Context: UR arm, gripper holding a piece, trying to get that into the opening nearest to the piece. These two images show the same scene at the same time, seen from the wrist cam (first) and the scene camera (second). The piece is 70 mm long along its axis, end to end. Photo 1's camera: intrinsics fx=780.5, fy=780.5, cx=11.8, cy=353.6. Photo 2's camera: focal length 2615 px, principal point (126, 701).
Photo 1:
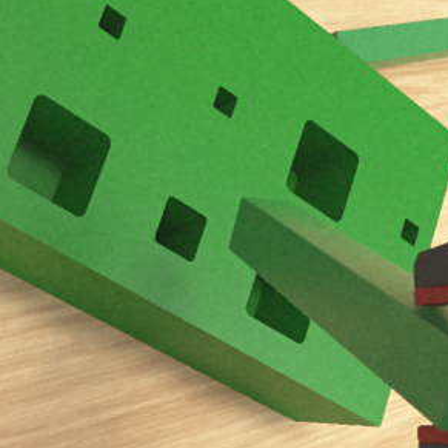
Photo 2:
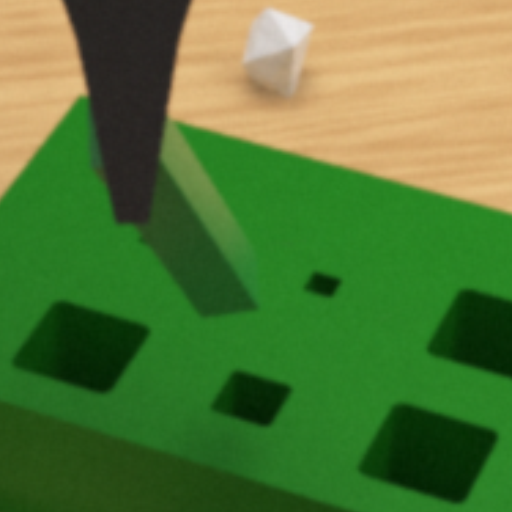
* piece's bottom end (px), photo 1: (260, 225)
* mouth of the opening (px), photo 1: (181, 229)
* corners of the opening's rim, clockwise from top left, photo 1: (169, 193), (208, 218), (192, 263), (153, 240)
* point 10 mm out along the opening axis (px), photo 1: (207, 221)
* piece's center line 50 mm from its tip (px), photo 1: (401, 328)
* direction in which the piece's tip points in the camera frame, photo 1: [-0.14, -0.45, 0.88]
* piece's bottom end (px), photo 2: (228, 285)
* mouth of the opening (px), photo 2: (251, 398)
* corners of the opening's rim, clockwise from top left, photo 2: (234, 368), (294, 386), (269, 428), (207, 409)
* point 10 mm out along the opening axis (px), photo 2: (252, 359)
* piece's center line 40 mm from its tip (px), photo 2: (171, 201)
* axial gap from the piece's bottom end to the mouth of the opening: 32.5 mm
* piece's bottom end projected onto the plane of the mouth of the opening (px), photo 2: (225, 416)
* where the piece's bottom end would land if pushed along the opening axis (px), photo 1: (164, 249)

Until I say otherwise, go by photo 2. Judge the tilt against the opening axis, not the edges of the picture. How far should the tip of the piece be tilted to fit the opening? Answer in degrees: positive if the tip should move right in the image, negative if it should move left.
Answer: -13.9°

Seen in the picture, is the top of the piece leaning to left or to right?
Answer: left

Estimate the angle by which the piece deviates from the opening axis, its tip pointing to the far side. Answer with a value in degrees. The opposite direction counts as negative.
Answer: 29.2

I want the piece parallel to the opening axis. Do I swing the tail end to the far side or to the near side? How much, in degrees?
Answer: far side, 29.2°

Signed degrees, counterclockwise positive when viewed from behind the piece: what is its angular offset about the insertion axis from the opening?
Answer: +23.6

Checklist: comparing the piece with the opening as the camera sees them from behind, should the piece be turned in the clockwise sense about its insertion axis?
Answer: Yes

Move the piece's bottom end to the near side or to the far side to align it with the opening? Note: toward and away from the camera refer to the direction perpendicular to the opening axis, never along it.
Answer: far side

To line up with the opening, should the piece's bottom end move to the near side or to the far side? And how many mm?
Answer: far side, 5.3 mm

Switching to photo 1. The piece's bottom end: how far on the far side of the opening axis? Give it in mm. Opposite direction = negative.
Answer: -6.2

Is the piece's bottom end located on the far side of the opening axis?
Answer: no

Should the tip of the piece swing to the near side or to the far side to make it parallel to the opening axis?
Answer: near side

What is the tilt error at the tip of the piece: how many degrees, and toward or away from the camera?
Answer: 23.2° away from the camera
